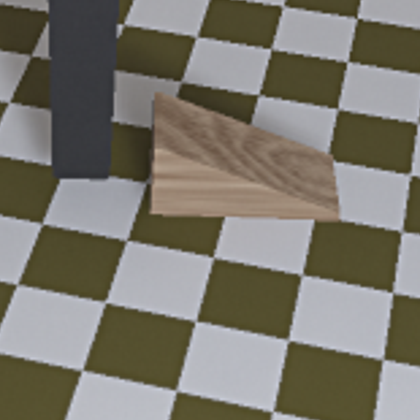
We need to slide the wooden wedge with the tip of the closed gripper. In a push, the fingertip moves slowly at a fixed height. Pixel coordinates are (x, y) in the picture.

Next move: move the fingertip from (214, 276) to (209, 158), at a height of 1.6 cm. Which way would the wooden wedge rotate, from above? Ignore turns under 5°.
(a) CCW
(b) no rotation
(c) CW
c
